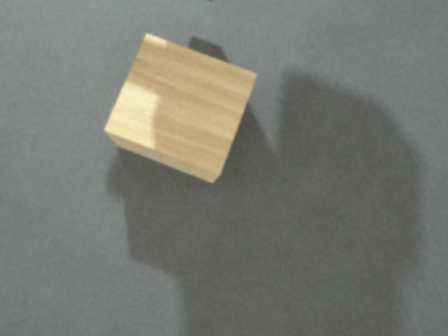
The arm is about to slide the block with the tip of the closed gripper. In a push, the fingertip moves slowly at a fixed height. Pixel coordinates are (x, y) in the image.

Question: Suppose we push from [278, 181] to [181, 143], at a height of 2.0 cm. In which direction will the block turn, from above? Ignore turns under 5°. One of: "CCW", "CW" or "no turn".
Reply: CW

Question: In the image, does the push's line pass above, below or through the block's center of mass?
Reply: Below it

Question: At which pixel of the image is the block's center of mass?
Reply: [181, 112]

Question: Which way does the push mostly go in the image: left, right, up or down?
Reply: left
